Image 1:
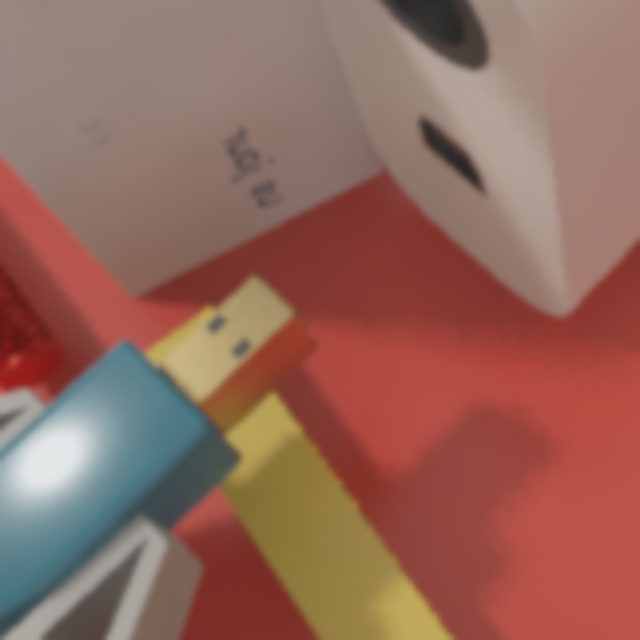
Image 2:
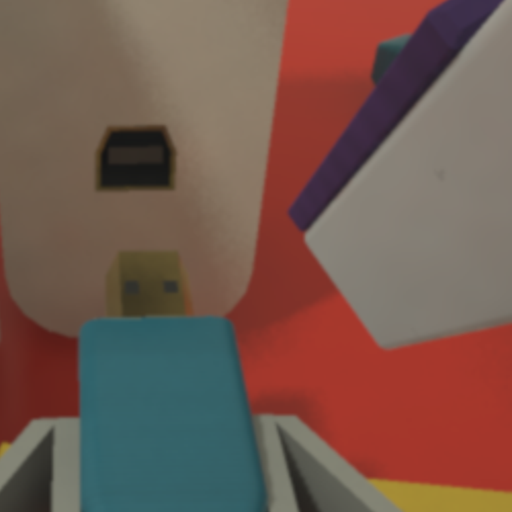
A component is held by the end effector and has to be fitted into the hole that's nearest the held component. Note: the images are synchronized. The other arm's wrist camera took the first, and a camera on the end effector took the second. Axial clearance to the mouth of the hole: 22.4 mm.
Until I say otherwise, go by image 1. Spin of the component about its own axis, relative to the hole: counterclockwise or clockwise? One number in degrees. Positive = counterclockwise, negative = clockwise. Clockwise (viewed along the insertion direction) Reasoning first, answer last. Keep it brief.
Across its tip, its midline runs from (257, 281) to (312, 333)
Matched to the hole, that would run from (257, 281) to (312, 333)
So it's rolled about 0°
Final answer: 0
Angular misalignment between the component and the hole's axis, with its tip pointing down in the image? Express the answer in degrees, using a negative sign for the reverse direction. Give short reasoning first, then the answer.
Tip at (284, 307)
30 mm back along its center line: (27, 547)
If it were straight, that would be at (27, 547)
The difference has a component of 0.0 px up in the image
At about 11.38 px/mm, that's 0.0 / 11.38 = 0.0 mm
Its rear end leans asin(0.0 / 30) = 0° that way
Final answer: 0
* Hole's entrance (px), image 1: (450, 152)
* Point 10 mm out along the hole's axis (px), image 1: (379, 219)
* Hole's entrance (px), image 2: (135, 158)
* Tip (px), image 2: (146, 279)
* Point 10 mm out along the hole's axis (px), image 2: (140, 207)
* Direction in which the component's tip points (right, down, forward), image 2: [-0.01, -0.65, 0.76]
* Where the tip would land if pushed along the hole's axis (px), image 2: (134, 158)
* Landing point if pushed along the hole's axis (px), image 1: (450, 152)
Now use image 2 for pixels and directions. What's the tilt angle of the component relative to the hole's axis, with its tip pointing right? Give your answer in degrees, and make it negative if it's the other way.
0
